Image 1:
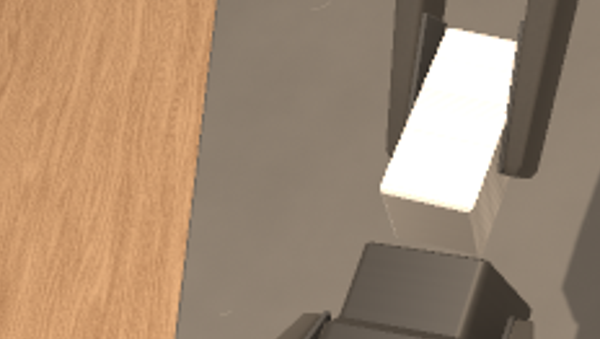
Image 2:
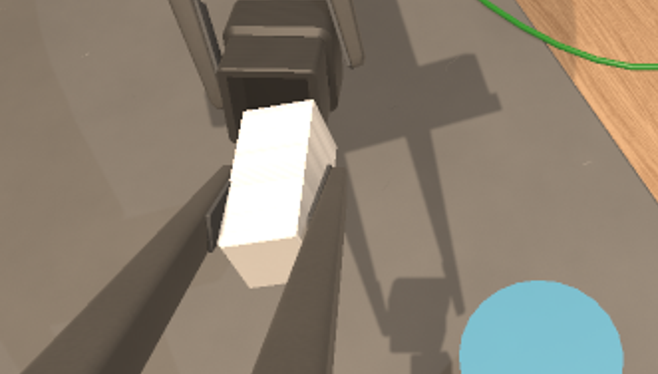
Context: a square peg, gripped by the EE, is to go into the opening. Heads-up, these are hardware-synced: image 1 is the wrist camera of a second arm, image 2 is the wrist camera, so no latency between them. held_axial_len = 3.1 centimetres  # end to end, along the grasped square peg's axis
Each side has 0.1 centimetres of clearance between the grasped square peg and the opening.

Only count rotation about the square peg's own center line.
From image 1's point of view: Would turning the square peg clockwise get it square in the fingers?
no
